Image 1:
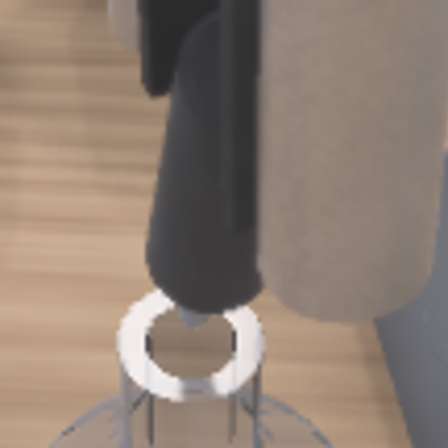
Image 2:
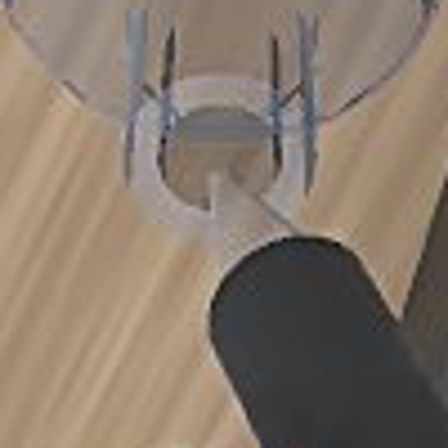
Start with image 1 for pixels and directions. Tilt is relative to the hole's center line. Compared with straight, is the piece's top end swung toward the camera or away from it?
The top end is swung toward the camera.
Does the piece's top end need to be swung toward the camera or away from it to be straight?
The top end needs to be swung away from the camera.
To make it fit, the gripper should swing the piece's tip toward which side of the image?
Right
